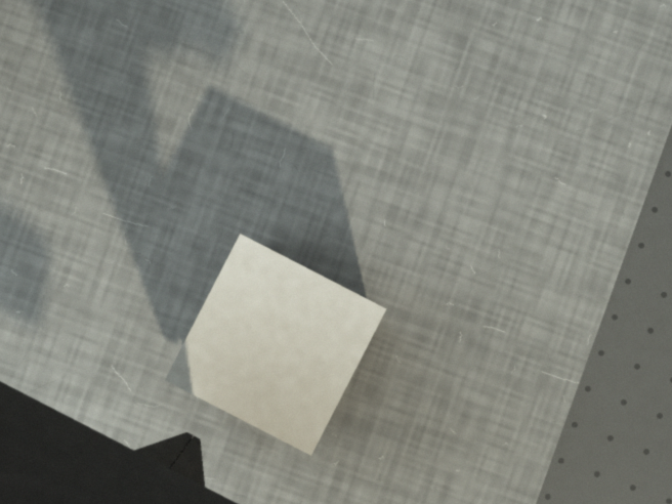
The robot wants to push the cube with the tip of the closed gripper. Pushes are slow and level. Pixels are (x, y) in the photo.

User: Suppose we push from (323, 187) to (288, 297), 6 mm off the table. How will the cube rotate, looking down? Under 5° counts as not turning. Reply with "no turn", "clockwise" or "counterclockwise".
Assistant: no turn
